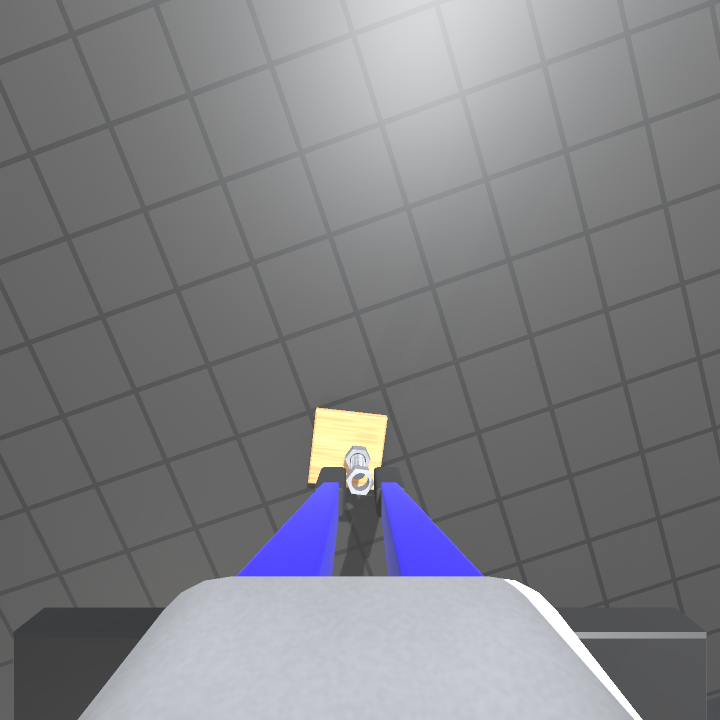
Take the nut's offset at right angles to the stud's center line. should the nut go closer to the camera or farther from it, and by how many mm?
closer to the camera, 1.6 mm
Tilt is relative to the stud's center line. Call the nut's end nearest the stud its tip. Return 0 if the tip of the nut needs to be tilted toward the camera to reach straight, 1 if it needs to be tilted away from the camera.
0
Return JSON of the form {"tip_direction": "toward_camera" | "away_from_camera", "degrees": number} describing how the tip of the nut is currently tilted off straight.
{"tip_direction": "away_from_camera", "degrees": 7}
